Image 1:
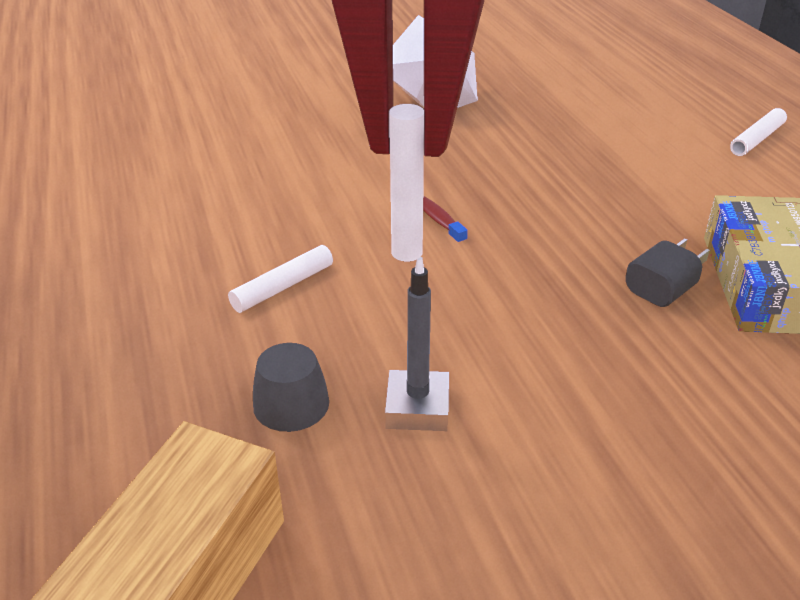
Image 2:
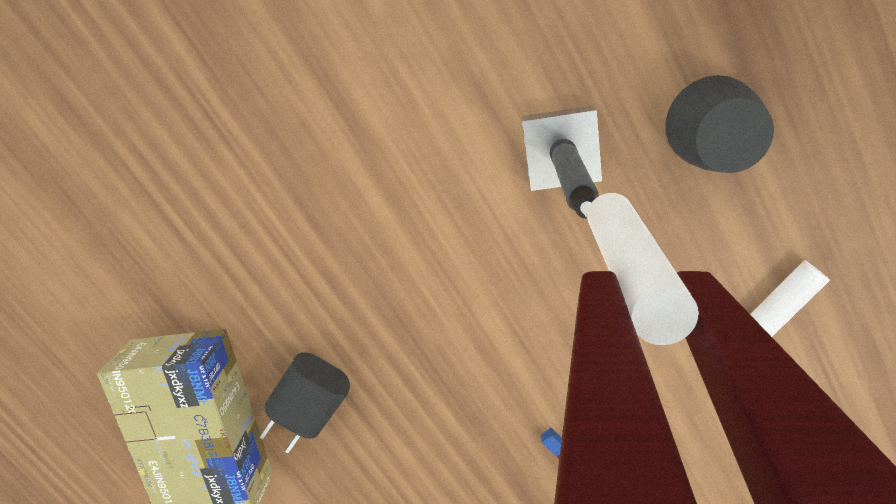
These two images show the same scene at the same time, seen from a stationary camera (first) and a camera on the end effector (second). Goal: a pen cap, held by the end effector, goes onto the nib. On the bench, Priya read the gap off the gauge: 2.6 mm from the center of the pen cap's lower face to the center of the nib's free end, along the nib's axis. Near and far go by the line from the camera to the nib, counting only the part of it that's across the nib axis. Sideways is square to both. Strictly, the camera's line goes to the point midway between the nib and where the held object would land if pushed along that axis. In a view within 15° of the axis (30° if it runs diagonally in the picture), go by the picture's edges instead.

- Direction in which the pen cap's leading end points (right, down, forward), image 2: [0.06, -0.38, 0.92]
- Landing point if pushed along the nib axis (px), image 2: [608, 210]
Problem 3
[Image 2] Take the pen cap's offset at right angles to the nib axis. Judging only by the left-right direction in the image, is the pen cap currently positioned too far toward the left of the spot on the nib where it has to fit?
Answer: No
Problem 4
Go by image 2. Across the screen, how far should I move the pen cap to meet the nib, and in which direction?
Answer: 5 mm to the left
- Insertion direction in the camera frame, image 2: [0.06, -0.39, 0.92]
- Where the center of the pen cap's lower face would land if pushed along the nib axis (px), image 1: [407, 258]
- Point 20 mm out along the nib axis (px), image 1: [420, 212]
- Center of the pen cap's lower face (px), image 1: [407, 252]
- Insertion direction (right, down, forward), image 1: [0.00, 0.79, 0.62]
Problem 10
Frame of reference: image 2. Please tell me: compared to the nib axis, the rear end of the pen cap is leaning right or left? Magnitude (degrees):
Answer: 0°
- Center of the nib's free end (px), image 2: [589, 214]
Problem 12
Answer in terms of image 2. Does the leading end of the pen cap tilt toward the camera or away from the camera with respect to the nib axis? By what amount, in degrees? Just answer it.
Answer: 1° away
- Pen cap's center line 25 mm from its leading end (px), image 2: [629, 250]
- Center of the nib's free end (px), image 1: [419, 258]
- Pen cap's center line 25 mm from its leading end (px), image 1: [406, 194]
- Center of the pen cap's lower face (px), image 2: [609, 214]
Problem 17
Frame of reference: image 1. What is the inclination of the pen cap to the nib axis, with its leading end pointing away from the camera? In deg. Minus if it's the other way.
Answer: +1
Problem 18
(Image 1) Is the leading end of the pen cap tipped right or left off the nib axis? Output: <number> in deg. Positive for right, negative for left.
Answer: 0
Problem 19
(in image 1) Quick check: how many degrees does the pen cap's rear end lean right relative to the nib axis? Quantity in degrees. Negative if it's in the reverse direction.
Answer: 0
